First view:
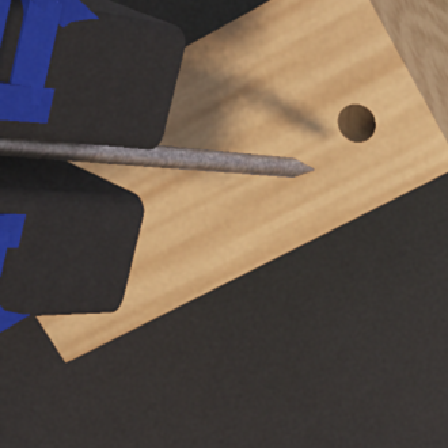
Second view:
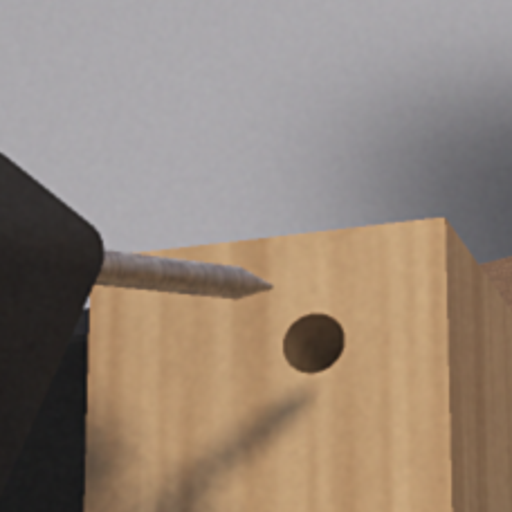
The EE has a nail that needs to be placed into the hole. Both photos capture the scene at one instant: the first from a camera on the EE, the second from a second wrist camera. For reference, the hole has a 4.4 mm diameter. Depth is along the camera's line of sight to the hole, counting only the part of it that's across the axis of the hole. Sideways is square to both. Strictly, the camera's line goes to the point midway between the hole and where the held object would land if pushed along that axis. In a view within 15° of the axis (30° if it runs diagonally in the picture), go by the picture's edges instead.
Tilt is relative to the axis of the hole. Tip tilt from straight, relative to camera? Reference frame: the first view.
12.5° toward the camera.

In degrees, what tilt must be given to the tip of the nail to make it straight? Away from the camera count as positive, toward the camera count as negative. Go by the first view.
+12.5°

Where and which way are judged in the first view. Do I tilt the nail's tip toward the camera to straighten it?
No.

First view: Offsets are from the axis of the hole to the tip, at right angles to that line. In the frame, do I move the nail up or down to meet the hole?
up

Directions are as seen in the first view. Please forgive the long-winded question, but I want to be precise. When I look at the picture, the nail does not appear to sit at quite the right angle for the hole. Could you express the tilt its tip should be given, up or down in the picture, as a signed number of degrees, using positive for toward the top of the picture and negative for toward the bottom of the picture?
+23.9°

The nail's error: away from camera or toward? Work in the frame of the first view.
Away from the camera.

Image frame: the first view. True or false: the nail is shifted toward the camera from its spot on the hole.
False

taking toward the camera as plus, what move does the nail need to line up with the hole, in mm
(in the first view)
+1.4 mm
